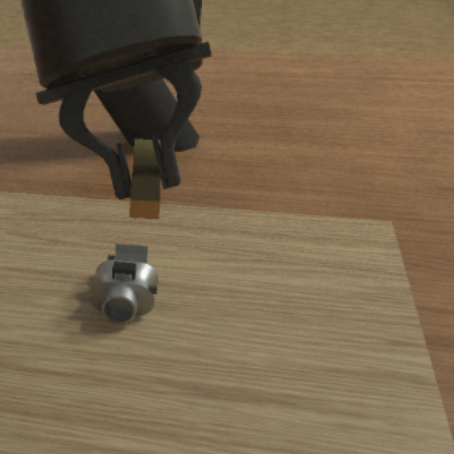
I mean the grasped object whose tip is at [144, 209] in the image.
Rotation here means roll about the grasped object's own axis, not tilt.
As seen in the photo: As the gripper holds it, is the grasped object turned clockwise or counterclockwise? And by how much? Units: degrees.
clockwise, 18.3°
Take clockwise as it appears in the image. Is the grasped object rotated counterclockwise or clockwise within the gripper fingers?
clockwise
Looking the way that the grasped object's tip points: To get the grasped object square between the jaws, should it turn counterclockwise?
no
